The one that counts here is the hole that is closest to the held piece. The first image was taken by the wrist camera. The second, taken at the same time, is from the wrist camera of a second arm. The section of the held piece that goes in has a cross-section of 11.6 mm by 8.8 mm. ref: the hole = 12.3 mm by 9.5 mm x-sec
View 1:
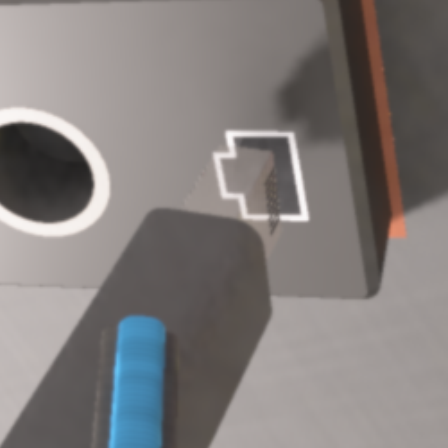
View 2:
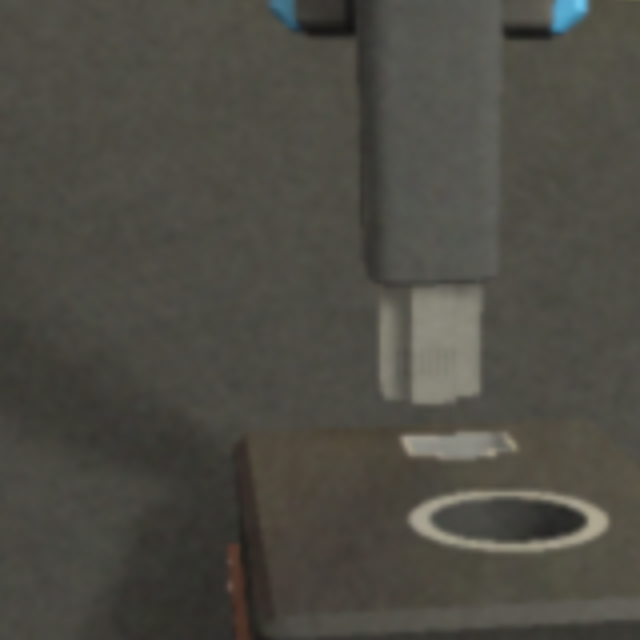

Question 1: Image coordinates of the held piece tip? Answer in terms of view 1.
(252, 186)

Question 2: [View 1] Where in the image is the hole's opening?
(267, 176)

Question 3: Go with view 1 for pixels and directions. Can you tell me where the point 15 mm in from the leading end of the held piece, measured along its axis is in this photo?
(209, 264)

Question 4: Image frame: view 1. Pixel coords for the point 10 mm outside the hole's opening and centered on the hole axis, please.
(252, 226)

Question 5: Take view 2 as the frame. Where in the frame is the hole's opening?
(458, 443)

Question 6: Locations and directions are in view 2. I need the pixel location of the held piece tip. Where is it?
(429, 389)

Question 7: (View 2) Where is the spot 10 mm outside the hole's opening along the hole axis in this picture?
(459, 363)

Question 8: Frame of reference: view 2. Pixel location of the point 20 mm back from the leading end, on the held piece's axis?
(428, 225)

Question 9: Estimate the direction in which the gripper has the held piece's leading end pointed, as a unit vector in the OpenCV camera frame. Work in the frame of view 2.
[0.01, 0.86, 0.52]

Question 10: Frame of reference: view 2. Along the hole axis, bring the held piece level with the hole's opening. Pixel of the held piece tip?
(429, 445)

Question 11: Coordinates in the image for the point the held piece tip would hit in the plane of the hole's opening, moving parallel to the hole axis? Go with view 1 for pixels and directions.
(262, 152)

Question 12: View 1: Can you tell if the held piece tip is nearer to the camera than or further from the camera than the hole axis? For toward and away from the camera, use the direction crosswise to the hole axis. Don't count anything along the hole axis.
nearer

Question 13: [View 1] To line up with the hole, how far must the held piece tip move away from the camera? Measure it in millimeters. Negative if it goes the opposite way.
3.4

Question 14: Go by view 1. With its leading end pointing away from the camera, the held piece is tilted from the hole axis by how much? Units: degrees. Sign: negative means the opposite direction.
-1.6

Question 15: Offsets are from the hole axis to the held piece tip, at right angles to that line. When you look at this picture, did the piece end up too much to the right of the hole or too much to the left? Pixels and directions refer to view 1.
left

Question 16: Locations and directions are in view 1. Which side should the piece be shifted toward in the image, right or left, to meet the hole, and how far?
Right, 1.4 mm

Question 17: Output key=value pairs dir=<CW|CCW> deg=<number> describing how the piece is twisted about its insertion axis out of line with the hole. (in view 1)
dir=CW deg=2.4

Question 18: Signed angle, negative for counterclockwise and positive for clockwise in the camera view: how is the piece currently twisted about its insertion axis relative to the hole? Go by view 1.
2.4°

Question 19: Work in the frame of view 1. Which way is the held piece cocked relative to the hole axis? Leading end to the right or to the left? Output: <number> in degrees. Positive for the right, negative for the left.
7.9

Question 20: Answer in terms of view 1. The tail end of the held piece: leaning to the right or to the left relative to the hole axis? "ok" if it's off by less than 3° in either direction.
left
